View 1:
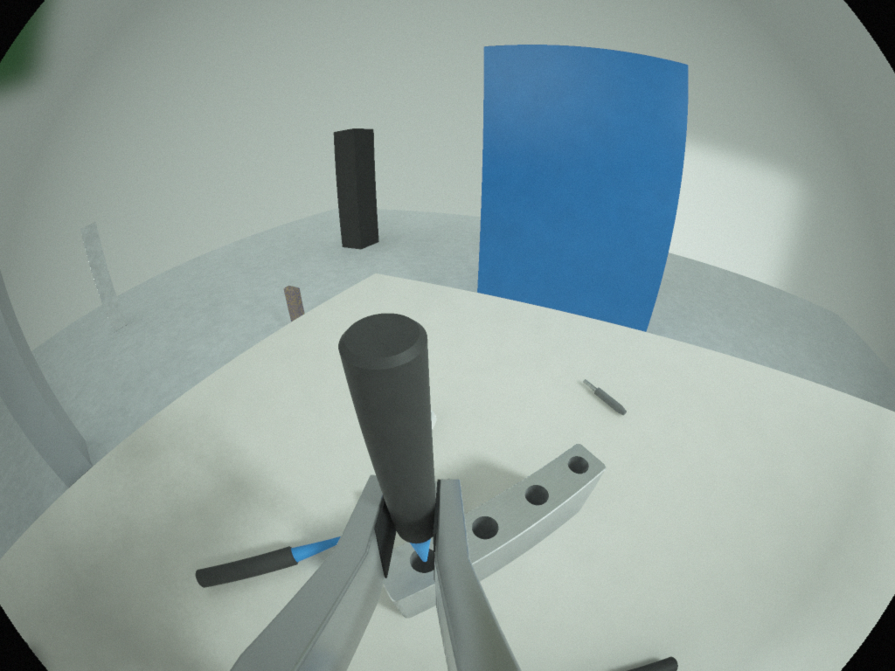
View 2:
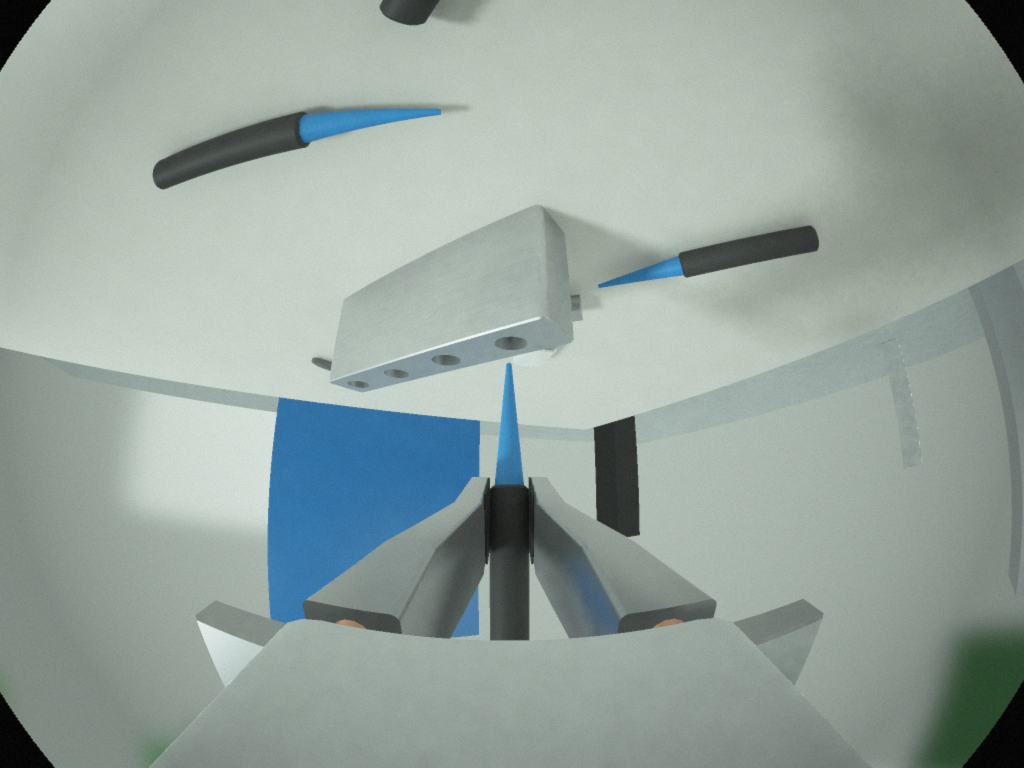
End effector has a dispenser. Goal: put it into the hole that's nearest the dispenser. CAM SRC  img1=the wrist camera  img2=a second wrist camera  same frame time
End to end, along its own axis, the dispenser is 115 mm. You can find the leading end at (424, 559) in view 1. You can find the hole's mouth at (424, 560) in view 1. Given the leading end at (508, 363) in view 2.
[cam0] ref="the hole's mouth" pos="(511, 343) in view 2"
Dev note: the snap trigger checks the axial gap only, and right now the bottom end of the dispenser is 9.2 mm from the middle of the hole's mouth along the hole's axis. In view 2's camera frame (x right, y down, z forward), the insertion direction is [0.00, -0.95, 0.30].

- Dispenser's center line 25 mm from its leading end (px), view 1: (420, 543)
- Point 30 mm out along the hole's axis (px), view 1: (420, 535)
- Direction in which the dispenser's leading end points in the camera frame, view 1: [0.00, 0.81, 0.58]
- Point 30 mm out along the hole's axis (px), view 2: (511, 422)
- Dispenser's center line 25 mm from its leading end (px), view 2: (509, 431)
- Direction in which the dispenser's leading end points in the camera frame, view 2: [0.00, -0.93, 0.37]
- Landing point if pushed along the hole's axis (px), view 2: (509, 340)
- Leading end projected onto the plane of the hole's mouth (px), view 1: (425, 565)
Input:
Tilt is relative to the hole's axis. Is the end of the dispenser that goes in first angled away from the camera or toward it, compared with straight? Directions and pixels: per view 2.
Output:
away
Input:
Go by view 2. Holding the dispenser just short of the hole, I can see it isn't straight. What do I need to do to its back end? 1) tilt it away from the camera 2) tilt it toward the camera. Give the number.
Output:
1
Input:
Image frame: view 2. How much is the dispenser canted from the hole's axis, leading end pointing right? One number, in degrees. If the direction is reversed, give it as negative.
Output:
0
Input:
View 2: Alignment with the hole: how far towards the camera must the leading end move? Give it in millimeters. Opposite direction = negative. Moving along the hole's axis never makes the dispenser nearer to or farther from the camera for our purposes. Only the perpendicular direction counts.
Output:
-2.8
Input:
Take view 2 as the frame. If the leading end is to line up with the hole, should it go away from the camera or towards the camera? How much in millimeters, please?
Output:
2.8 mm away
